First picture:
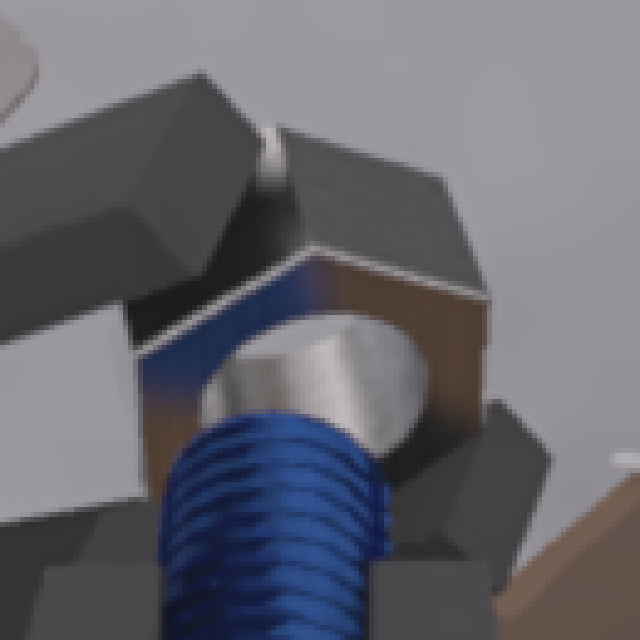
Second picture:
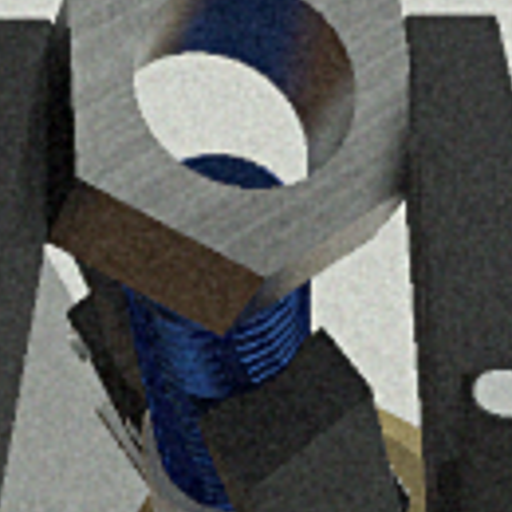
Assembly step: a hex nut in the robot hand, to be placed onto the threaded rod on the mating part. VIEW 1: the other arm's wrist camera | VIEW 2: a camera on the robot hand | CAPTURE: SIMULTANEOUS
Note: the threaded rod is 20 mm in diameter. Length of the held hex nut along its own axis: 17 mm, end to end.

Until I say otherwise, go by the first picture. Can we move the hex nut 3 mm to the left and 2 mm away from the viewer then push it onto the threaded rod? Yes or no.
No. Swing the hex nut's tail end 14 deg to the right and 9 deg away from the viewer, pivoting on its leading end. Then make that move, and slide it straight on.

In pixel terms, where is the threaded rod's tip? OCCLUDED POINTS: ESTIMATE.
x=275, y=495

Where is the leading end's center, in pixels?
x=315, y=401

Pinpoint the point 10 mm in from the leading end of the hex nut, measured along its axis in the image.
x=292, y=326

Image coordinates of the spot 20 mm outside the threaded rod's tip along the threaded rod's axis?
x=281, y=363

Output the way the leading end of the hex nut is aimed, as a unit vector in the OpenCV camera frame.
[0.23, 0.68, -0.70]

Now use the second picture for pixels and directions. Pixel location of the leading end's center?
x=205, y=150

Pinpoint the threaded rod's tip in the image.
x=212, y=236

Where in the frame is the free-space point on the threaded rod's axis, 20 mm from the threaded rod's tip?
x=202, y=142

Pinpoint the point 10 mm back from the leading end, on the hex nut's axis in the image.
x=228, y=110

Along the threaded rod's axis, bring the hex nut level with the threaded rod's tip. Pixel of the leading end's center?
x=210, y=200

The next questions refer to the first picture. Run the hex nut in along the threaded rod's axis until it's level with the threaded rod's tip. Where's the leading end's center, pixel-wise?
x=313, y=476

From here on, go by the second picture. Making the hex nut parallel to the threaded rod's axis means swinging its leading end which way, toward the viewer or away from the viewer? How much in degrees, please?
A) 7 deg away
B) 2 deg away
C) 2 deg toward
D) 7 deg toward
D

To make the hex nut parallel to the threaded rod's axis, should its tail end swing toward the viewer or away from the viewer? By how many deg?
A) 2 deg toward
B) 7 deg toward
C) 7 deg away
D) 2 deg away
C

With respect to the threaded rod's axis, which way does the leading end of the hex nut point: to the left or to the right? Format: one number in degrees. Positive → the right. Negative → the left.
-15

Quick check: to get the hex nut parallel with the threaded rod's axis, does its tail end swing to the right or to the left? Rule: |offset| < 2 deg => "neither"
left
